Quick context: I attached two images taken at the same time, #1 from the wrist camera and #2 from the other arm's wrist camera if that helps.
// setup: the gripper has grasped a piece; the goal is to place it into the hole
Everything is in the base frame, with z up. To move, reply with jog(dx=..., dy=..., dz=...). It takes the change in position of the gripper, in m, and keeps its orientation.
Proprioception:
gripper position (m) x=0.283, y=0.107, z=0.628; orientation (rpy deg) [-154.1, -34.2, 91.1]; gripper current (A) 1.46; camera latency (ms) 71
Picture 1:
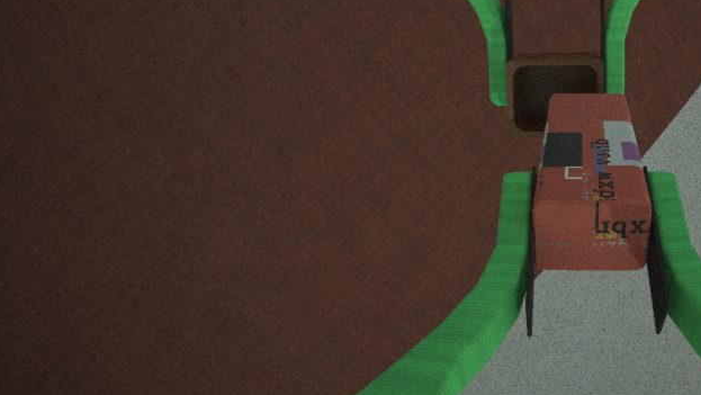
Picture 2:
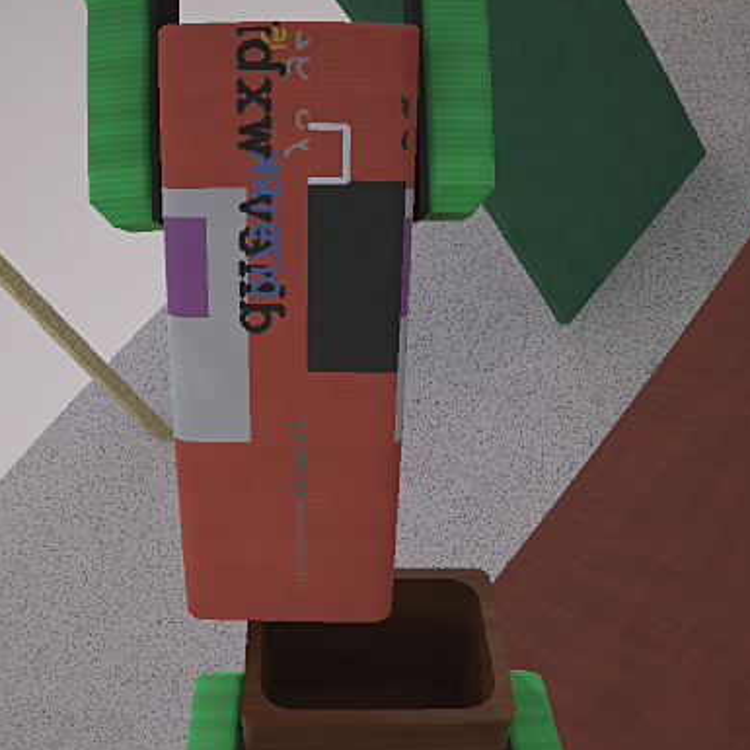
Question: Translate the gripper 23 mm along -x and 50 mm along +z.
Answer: jog(dx=-0.023, dy=0.000, dz=0.050)
